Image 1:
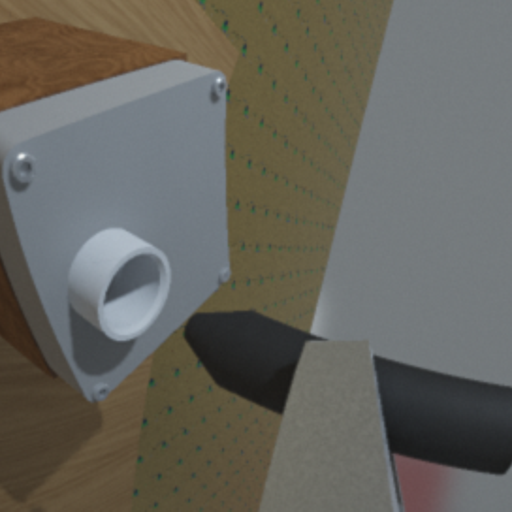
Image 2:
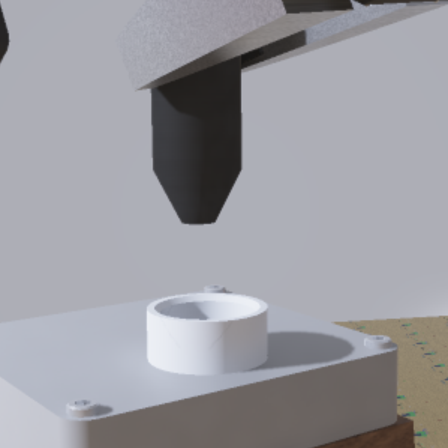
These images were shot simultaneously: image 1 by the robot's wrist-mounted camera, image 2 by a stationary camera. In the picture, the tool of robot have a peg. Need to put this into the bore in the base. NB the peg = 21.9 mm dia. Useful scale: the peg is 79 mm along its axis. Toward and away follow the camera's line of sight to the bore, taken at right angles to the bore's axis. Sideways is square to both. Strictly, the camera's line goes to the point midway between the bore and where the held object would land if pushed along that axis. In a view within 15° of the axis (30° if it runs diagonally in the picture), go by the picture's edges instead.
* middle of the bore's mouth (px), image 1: (136, 295)
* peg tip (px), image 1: (193, 326)
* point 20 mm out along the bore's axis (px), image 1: (192, 327)
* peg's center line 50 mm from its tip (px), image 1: (385, 404)
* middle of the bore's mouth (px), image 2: (207, 306)
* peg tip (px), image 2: (198, 222)
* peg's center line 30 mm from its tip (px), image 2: (196, 99)
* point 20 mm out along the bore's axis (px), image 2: (205, 228)
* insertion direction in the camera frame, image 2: [0.01, 0.99, 0.14]
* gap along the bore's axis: 22 mm
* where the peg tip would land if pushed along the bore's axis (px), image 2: (200, 309)
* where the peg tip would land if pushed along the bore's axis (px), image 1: (130, 290)

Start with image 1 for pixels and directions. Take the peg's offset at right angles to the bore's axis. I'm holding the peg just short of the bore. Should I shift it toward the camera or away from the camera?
I should shift it away from the camera.

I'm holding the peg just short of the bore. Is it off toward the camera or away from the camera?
It's off toward the camera.
